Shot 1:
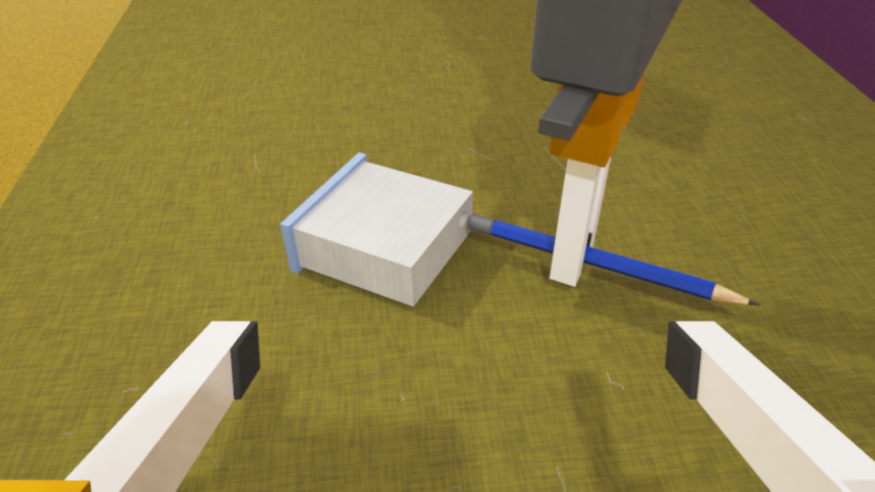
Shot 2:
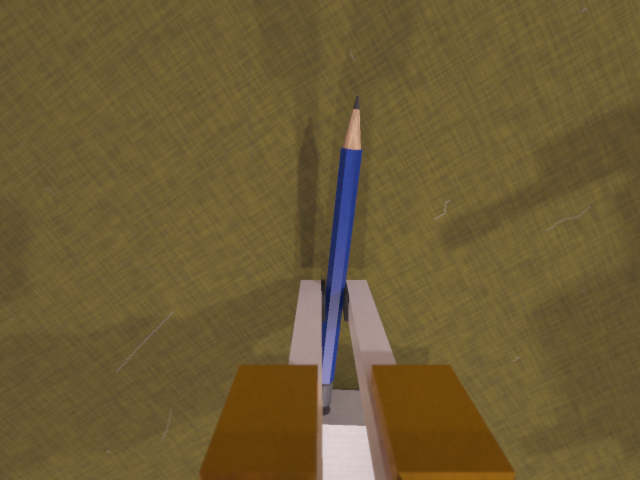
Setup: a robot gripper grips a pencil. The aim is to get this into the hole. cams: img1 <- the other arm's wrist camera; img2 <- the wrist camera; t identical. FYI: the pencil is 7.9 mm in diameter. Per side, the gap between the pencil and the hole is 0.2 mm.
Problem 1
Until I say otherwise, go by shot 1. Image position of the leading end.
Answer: (470, 221)
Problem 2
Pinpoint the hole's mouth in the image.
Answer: (463, 219)
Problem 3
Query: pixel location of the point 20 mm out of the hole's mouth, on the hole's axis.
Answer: (500, 230)
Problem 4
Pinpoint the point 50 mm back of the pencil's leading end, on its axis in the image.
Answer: (566, 248)
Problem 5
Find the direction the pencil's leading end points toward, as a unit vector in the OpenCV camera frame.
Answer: [-0.86, -0.27, 0.44]
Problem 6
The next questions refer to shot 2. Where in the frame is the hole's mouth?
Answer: (321, 409)
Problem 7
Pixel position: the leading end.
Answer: (322, 402)
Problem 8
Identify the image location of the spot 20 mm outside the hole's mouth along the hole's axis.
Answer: (323, 372)
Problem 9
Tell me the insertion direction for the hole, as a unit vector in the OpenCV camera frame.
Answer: [-0.03, 0.96, 0.27]
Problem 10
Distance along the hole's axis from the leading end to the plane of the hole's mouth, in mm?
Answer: 4.0 mm
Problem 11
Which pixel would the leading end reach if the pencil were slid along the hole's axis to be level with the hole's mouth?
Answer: (321, 409)
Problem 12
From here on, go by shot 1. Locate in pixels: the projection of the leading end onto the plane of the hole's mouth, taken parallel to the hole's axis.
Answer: (462, 218)
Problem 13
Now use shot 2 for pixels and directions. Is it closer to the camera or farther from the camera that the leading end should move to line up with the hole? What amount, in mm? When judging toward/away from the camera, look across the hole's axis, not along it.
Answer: Farther, 0.1 mm
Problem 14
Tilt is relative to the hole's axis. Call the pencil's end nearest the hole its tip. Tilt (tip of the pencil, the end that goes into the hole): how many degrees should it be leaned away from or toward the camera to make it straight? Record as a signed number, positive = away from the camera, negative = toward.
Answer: -3.2°
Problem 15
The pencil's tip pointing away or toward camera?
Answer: away
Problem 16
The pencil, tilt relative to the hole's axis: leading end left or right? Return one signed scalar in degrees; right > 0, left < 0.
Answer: -3.5
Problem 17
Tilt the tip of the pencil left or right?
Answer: Right
